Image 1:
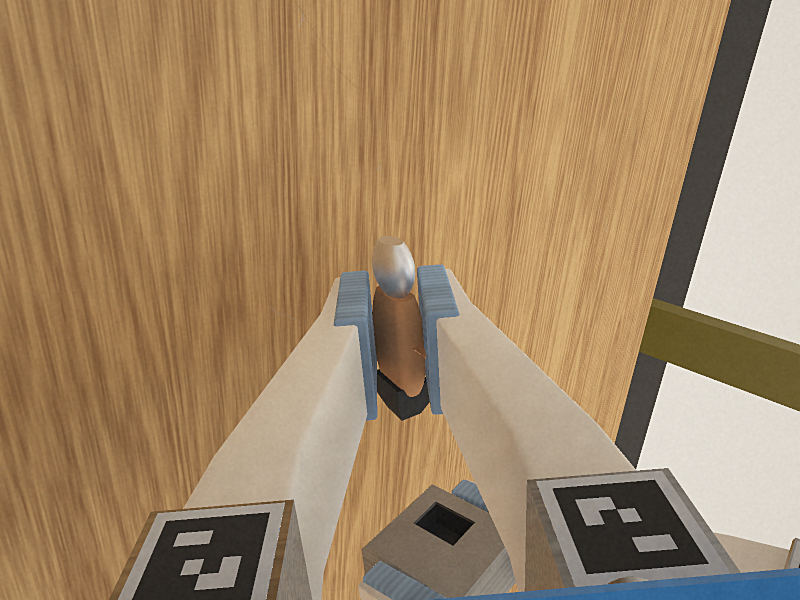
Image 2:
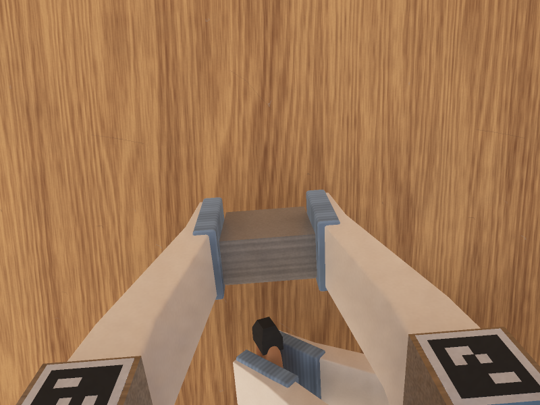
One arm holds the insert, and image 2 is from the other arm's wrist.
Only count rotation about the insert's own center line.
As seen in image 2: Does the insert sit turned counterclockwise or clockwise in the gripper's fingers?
Clockwise
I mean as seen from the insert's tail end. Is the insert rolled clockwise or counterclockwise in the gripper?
Counterclockwise
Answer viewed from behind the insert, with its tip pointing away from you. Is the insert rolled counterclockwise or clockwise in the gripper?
Counterclockwise
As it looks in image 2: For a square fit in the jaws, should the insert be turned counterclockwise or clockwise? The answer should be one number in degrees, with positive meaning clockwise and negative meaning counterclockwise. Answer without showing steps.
-28
